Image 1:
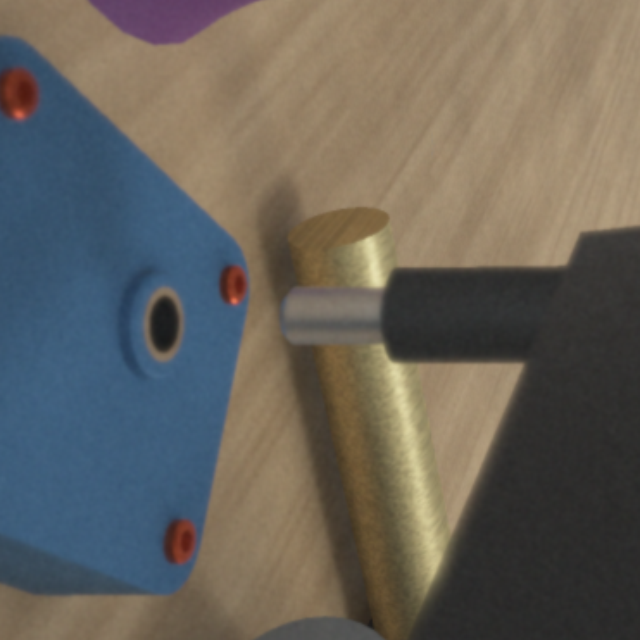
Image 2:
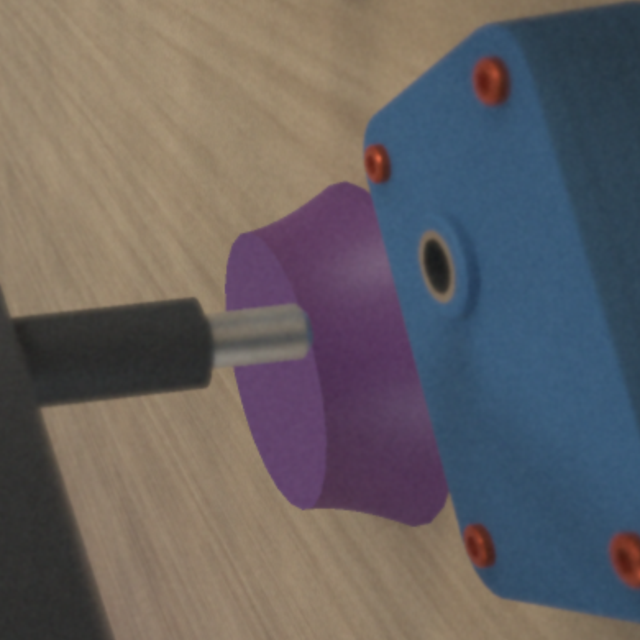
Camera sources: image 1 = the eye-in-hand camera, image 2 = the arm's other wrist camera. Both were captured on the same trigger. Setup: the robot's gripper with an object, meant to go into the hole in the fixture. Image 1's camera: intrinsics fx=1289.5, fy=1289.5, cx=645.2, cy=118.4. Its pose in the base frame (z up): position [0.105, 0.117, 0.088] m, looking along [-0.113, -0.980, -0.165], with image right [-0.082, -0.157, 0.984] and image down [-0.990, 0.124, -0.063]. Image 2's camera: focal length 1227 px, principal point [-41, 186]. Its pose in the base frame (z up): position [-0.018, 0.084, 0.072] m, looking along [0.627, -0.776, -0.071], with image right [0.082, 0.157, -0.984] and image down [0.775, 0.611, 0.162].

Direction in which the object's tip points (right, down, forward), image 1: [-0.99, 0.02, 0.12]
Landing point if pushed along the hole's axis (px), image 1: [140, 321]
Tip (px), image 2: [305, 330]
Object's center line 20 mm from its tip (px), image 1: [487, 314]
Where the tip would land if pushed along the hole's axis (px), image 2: [453, 304]
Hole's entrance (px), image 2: [437, 266]
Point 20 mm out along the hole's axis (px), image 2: [250, 298]
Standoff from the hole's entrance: 16 mm
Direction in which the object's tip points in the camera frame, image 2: [0.99, -0.10, 0.07]
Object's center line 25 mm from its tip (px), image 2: [61, 358]
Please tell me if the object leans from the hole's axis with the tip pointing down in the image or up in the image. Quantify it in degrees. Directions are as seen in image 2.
Down, 3 deg
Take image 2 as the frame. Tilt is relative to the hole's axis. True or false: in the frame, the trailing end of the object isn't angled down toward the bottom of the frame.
True
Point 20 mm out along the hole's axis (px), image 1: [347, 316]
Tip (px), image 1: [287, 315]
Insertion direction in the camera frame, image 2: [0.98, -0.16, 0.07]
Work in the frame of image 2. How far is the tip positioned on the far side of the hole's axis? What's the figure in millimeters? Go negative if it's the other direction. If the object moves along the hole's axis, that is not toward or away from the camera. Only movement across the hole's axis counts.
-2
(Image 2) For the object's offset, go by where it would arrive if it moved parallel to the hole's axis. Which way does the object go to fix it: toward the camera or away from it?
Away from the camera, 2 mm.
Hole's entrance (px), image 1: [164, 324]
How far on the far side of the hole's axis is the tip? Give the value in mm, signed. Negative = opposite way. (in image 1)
-4
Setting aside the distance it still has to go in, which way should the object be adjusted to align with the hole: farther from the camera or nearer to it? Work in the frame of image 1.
Farther
